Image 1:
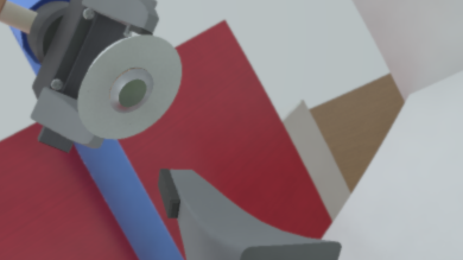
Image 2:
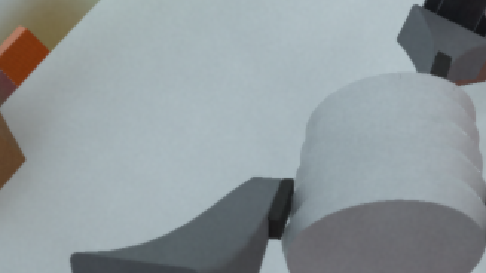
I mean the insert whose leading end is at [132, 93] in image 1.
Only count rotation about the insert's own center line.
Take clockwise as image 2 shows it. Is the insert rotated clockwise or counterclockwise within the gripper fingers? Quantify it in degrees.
counterclockwise, 20°

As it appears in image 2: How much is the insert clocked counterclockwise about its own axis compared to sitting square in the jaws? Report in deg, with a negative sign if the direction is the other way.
20

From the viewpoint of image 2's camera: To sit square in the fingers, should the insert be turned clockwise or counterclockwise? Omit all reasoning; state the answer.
clockwise

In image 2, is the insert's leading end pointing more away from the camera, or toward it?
away
